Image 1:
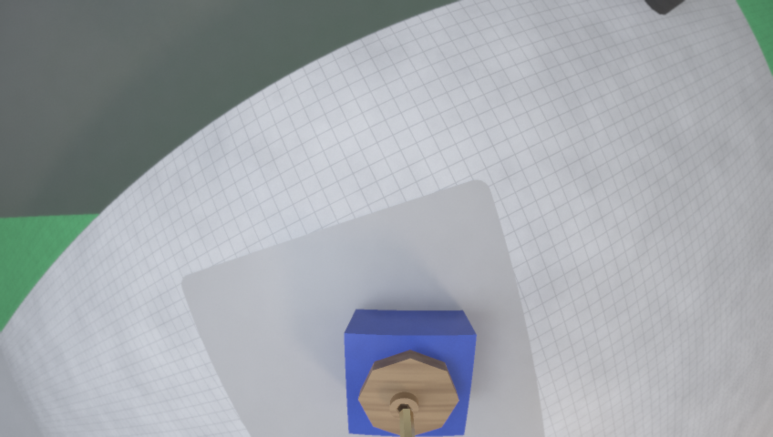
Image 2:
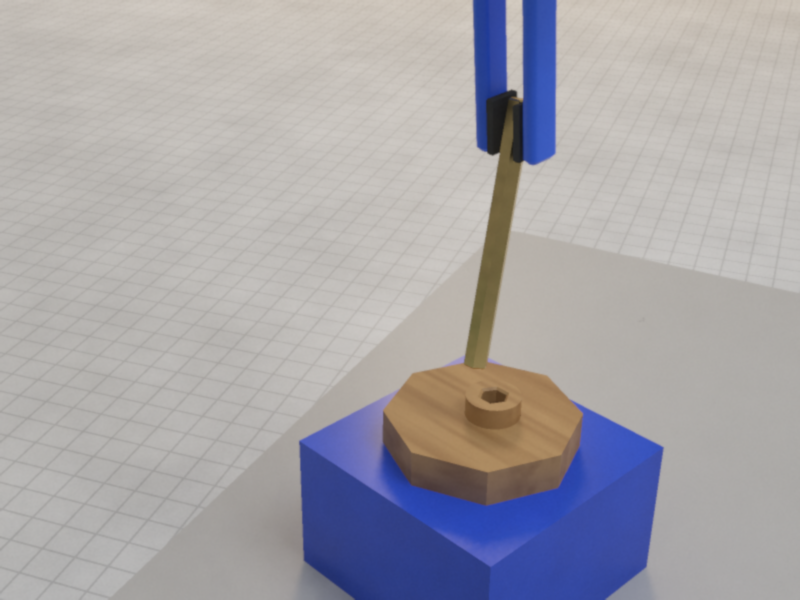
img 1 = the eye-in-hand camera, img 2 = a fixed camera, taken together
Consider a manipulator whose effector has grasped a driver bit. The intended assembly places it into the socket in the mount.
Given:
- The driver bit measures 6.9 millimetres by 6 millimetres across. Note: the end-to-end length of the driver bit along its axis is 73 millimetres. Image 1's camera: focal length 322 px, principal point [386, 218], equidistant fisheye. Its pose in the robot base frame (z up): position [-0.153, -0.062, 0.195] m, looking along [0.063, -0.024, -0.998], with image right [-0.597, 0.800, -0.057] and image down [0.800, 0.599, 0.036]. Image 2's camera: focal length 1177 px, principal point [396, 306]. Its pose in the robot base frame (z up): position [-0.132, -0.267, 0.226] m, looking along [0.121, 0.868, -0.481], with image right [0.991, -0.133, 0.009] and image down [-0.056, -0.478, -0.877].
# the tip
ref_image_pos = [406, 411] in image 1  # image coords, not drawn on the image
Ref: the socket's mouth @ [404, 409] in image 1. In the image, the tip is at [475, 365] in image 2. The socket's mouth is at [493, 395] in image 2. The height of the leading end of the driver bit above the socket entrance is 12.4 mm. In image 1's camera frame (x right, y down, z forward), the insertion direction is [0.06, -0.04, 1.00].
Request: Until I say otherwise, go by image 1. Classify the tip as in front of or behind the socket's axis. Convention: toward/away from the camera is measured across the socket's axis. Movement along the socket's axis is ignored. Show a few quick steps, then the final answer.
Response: Image 1: tip at [406, 411], socket at [404, 409]
Image 2: tip at [475, 365], socket at [493, 395]
Let g be the gap along the axis, d the offset away from image 1's camera, and s the offset to the right in image 1
s ≈ 1.1 mm
In image 1 it looks 1.3 mm out along the axis: 0.59 g + 0.81 d = 1.3
In image 2 it looks 7.6 mm out along the axis: 0.84 g + 0.42 d + 0.34 s = 7.6
Solving: g = 12.3 mm, d = -7.3 mm
=> in front
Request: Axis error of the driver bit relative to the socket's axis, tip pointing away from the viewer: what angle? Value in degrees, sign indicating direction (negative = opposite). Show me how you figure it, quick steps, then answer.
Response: If it were straight, the driver bit would be seen about 37° from end-on
It's seen about 51° from end-on
Its back end leans 51 - 37 = 14° away from the viewer, so its tip points toward the viewer
=> -14
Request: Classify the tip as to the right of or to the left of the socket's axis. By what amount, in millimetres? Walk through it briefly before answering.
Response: Tip at [406, 411], socket at [404, 409]
Gap along the axis ≈ 12.4 mm
Pushed straight in, it lands at [406, 398]
Its miss has a component of 2.0 px to the right
Scale that way ≈ 1.86 px/mm
Offset = 2.0 / 1.86 = 1.1 mm
=> right, 1.1 mm
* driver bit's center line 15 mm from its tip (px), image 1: [407, 434]
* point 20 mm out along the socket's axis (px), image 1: [403, 431]
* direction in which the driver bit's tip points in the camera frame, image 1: [0.00, -0.28, 0.96]
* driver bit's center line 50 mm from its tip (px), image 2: [506, 186]
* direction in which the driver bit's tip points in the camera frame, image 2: [-0.14, 0.95, 0.28]
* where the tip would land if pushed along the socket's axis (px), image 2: [473, 403]
